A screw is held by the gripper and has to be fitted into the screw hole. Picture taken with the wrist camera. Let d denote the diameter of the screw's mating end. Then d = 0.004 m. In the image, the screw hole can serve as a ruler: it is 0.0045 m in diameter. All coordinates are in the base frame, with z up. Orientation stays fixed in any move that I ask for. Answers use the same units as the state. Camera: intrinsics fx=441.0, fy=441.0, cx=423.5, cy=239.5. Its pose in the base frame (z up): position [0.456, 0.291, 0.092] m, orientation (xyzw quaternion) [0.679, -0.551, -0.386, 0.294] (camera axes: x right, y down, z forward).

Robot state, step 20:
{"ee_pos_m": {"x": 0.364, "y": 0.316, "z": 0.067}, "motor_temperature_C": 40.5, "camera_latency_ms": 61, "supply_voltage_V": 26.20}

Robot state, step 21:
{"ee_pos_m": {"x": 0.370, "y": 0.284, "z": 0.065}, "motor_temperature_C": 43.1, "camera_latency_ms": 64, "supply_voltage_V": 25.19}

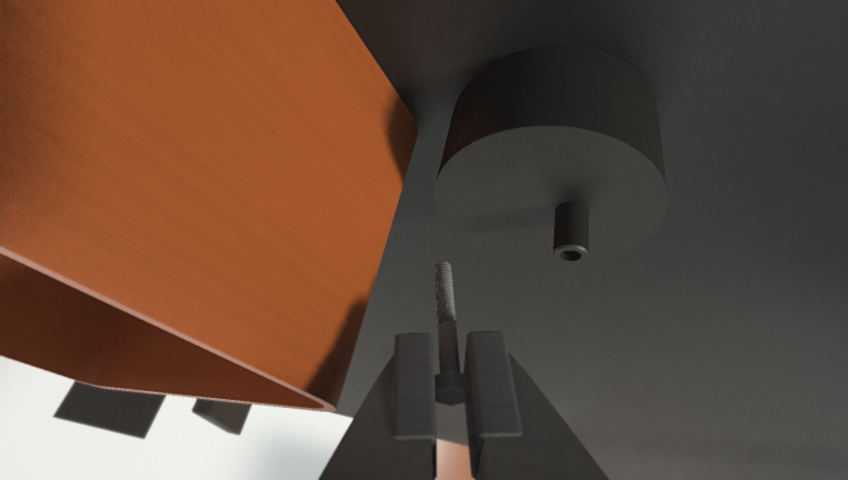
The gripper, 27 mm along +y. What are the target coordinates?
{"x": 0.370, "y": 0.311, "z": 0.065}
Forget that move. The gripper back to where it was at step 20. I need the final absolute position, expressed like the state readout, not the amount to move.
{"x": 0.364, "y": 0.316, "z": 0.067}
